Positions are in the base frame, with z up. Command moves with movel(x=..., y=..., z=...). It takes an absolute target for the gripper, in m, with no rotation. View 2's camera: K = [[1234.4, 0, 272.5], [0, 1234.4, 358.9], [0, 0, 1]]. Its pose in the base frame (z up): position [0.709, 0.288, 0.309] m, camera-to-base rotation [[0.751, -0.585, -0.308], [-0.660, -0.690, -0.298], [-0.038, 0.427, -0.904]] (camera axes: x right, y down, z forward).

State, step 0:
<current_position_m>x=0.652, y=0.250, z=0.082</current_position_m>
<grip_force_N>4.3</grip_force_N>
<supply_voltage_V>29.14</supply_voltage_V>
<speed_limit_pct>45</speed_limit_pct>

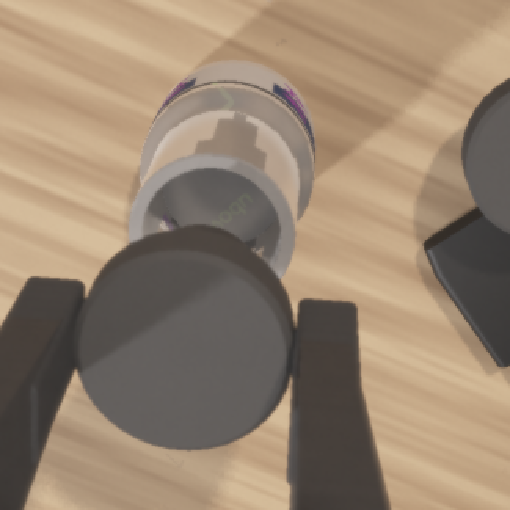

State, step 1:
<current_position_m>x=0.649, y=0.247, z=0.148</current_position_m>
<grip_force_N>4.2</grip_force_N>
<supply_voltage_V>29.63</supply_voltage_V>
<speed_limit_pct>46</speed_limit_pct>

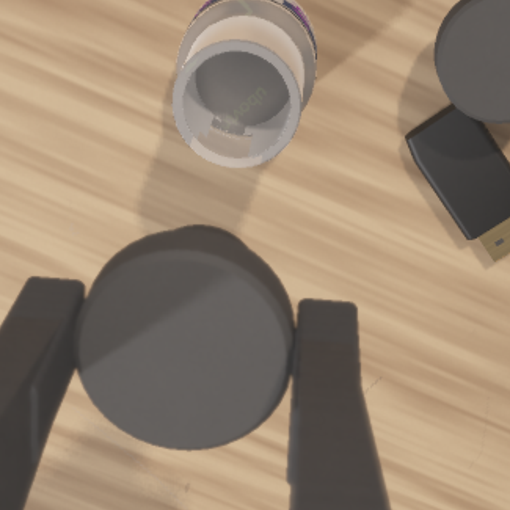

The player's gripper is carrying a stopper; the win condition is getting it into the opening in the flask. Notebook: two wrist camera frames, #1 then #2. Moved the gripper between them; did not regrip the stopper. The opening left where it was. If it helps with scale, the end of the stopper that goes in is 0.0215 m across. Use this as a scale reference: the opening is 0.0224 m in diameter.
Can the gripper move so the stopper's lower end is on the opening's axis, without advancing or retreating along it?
movel(x=0.656, y=0.254, z=0.148)
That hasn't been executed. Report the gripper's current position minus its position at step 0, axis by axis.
x=-0.003, y=-0.003, z=0.066
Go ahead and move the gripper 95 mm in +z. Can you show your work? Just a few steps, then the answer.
Now at x=0.649, y=0.247, z=0.148
Move by x=0.000, y=0.000, z=0.095
x: 0.649 + 0.000 = 0.649
y: 0.247 + 0.000 = 0.247
z: 0.148 + 0.095 = 0.243
Final answer: movel(x=0.649, y=0.247, z=0.243)
